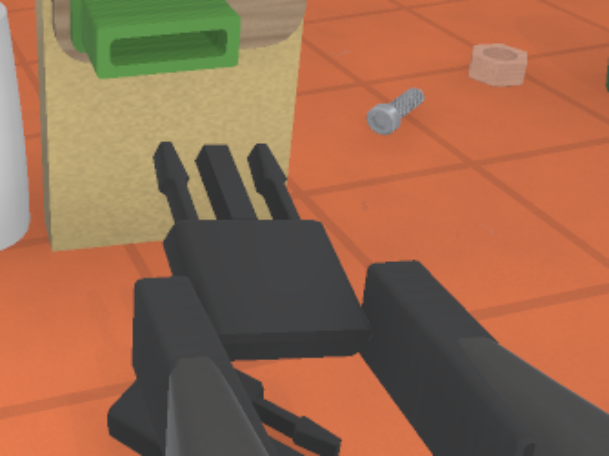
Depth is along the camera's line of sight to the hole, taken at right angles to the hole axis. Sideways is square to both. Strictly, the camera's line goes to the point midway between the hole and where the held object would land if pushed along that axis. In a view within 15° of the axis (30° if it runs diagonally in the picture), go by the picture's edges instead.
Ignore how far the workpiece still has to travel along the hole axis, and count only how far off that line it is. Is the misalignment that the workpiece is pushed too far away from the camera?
Yes
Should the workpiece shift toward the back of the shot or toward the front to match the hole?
Toward the front
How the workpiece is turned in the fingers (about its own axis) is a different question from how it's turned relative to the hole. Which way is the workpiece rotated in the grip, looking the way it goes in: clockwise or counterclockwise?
clockwise
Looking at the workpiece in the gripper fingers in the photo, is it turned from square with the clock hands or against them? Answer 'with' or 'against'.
with
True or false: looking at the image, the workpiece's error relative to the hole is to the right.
False
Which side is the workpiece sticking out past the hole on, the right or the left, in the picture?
left
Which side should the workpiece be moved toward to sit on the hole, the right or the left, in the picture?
right
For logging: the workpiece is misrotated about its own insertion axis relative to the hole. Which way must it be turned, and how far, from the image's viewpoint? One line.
counterclockwise 12 degrees
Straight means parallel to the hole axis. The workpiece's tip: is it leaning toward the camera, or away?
toward
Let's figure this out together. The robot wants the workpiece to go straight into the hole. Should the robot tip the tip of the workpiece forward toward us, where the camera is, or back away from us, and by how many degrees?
Back away from us, 19 degrees.
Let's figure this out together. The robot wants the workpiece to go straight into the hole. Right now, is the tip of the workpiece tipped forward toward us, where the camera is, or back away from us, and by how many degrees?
Forward toward us, 19 degrees.
